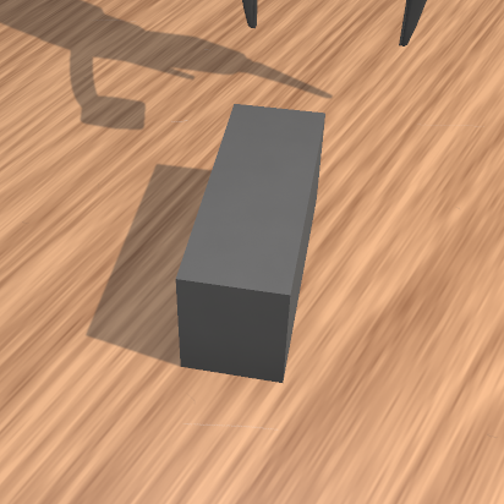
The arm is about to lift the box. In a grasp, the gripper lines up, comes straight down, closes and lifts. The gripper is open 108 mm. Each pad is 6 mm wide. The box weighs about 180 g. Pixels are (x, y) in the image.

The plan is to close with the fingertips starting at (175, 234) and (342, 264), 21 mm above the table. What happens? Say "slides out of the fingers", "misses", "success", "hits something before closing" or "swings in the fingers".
success
